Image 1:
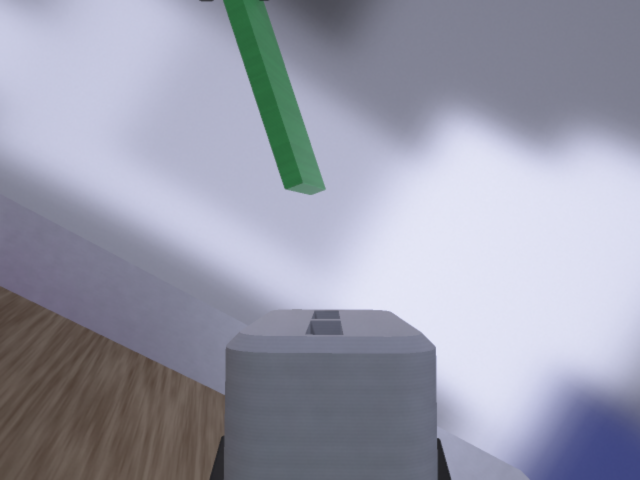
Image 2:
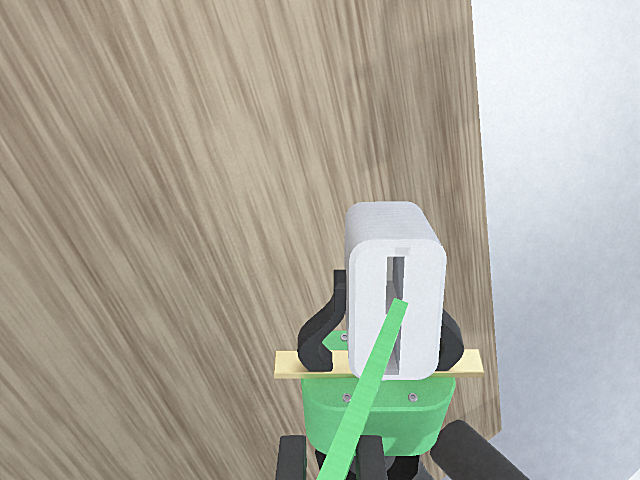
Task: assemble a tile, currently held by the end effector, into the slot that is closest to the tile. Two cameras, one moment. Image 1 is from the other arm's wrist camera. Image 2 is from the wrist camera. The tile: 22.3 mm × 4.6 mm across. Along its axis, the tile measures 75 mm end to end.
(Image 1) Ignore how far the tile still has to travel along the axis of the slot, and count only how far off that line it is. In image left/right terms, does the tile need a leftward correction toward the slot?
No
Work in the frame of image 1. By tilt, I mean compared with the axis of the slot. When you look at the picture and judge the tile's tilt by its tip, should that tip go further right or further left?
The tip should go further left.
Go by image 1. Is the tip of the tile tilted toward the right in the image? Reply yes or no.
yes
